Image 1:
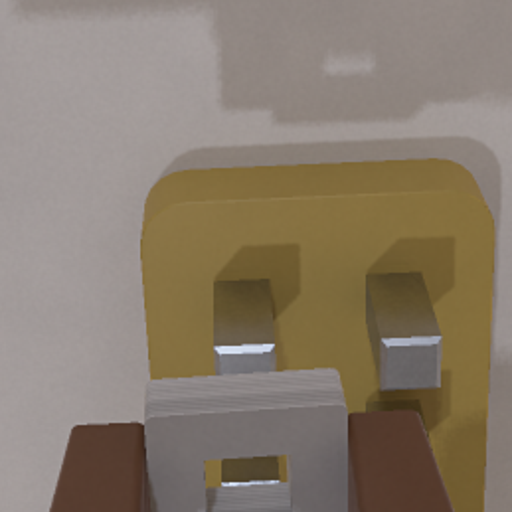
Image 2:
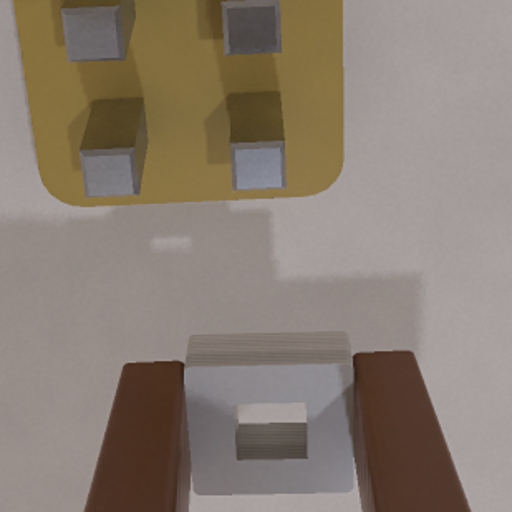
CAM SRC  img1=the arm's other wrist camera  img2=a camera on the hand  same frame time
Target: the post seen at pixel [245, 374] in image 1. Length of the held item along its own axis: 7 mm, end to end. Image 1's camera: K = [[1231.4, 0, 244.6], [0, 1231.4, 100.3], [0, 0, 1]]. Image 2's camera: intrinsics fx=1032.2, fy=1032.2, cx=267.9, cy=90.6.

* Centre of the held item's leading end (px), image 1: (245, 451)
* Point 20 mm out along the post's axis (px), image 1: (249, 463)
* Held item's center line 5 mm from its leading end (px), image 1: (248, 481)
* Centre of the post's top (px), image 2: (258, 168)
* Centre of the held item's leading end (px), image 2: (271, 395)
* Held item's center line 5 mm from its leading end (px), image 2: (271, 421)
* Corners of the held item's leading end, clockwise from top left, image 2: (187, 333), (350, 329), (350, 454), (197, 458)
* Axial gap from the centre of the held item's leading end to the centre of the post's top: 36.7 mm
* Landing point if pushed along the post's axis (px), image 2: (264, 244)
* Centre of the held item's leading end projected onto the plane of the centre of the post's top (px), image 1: (238, 286)
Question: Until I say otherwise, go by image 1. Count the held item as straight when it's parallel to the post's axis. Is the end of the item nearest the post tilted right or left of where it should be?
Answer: left
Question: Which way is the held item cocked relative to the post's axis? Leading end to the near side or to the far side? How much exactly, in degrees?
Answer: Near side, 1°
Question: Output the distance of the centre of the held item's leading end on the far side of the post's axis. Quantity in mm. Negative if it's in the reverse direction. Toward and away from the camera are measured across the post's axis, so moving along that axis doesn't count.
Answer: -14.6
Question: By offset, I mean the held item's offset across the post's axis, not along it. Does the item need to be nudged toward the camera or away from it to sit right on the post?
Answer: Away from it
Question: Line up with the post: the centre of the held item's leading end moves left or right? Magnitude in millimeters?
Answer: Right, 0.4 mm
